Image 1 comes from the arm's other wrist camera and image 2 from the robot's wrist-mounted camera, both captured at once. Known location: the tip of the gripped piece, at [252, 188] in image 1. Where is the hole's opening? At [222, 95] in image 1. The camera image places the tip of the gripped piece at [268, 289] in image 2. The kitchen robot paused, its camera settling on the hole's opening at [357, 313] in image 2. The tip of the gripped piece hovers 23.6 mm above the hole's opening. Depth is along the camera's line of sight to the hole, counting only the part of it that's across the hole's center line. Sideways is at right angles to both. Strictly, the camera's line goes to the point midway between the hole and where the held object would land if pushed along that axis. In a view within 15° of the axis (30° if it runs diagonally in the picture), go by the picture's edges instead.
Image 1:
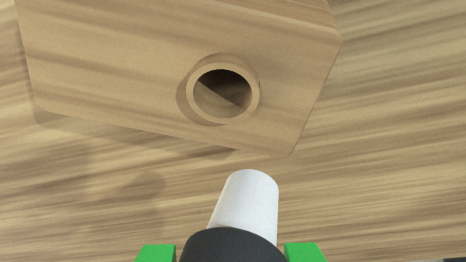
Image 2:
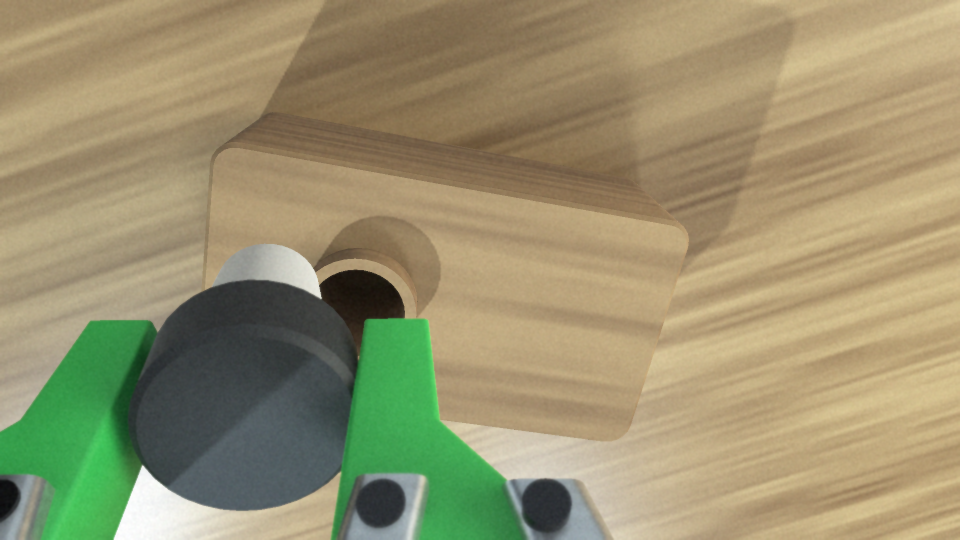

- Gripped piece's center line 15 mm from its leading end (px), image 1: [242, 232]
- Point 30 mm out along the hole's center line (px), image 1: [212, 165]
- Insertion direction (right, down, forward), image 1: [0.06, -0.65, 0.76]
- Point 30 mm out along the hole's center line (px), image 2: [338, 396]
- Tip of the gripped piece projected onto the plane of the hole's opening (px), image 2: [295, 239]
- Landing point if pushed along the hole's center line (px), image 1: [253, 134]

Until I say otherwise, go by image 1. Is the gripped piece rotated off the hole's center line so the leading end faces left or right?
Right

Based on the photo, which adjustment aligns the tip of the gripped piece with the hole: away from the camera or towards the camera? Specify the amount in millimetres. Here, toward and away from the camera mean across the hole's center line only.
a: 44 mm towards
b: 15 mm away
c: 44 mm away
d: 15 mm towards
d

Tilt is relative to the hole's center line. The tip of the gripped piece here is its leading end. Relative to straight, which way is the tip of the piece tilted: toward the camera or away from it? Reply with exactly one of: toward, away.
away

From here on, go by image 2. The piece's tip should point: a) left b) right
b

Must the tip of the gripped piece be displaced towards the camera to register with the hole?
No

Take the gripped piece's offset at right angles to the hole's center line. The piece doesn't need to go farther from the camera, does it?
Yes, it does.
